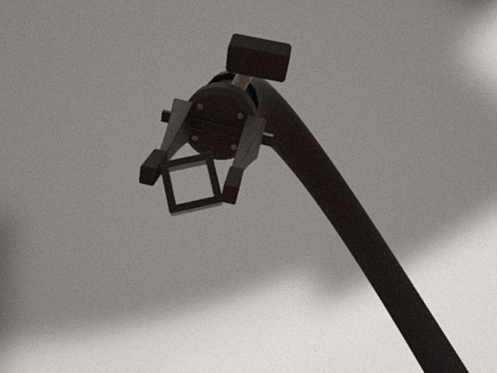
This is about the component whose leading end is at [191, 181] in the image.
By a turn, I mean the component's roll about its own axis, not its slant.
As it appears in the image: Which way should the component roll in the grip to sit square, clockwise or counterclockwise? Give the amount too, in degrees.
Clockwise, 26.2 degrees
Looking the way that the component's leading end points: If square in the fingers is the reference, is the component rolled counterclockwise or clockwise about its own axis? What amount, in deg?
Clockwise, 26.2 degrees
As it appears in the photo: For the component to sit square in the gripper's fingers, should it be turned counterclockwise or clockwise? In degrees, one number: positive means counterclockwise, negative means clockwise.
-26.2
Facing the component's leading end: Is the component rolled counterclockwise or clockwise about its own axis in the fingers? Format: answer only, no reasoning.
Counterclockwise
